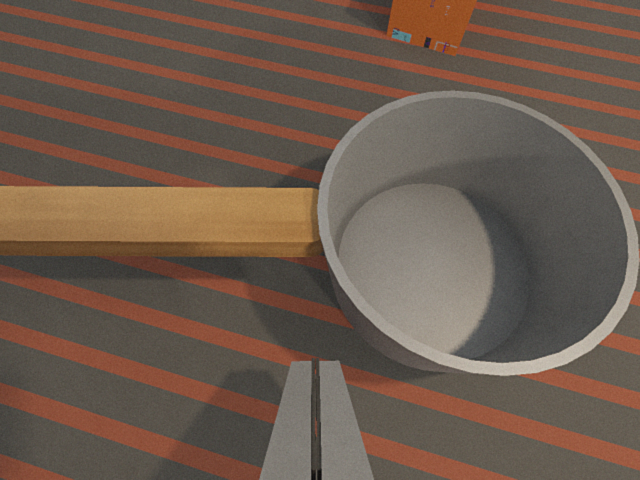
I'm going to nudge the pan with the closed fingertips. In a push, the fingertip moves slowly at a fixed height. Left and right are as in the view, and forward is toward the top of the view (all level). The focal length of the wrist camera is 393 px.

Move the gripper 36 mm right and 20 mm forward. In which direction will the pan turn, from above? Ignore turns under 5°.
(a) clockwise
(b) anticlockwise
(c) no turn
b

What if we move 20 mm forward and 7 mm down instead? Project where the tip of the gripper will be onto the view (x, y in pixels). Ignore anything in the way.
(315, 321)

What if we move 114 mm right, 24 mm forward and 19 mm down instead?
(592, 318)

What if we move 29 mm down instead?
(315, 382)

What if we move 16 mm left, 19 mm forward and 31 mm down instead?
(279, 335)

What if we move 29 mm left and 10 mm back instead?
(228, 406)

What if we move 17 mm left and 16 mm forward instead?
(267, 328)

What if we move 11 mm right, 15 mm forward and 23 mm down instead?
(342, 343)

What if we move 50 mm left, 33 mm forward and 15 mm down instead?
(194, 294)
